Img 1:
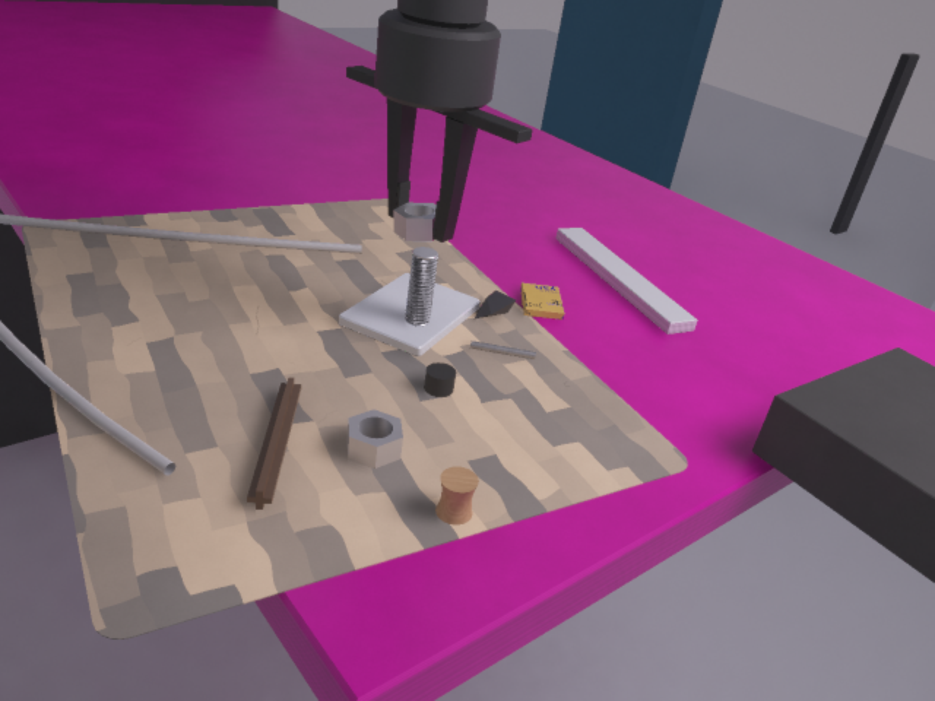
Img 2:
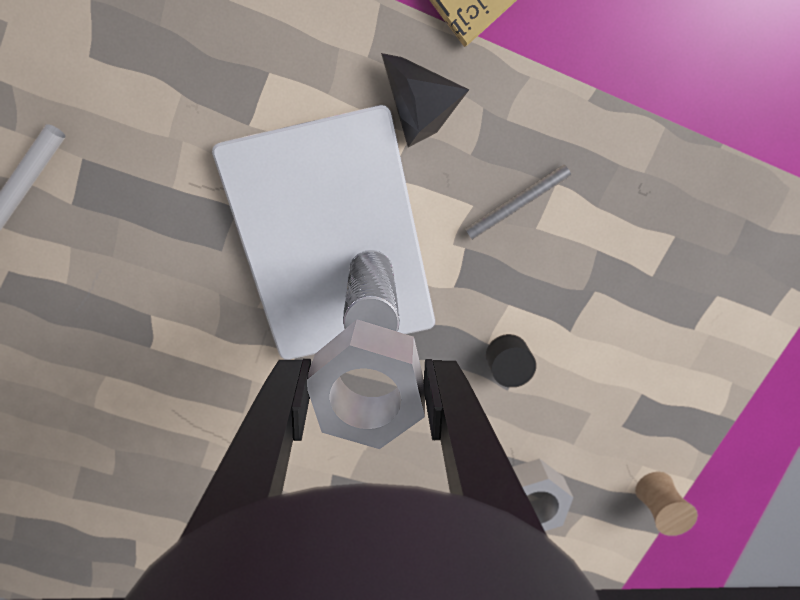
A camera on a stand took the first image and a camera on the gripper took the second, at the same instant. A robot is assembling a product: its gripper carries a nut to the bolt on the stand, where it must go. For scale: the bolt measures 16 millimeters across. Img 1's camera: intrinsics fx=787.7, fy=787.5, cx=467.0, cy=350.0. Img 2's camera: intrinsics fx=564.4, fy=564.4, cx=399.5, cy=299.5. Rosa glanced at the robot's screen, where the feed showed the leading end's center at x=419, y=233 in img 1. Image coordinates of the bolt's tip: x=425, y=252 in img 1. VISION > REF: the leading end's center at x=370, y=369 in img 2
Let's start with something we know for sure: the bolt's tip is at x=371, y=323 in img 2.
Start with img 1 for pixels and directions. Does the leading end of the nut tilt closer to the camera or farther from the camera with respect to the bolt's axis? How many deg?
closer, 1.3°
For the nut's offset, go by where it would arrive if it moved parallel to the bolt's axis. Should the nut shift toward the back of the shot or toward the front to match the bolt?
Toward the back
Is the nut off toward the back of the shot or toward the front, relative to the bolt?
Toward the front
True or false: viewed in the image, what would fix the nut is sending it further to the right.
True
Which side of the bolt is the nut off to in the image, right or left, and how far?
Left, 4.6 mm
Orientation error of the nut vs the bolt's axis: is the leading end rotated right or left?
right
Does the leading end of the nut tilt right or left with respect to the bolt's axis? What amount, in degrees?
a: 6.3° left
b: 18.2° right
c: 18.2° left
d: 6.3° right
d
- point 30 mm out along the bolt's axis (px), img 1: x=431, y=204
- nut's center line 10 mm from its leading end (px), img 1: x=419, y=216
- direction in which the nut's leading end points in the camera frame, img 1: [-0.03, 0.86, 0.50]
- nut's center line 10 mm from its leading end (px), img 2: x=366, y=391
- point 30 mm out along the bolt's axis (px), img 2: x=371, y=376
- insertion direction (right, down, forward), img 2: [-0.05, -0.36, 0.93]
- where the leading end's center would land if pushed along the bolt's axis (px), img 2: x=371, y=345
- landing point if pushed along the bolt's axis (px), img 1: x=417, y=254
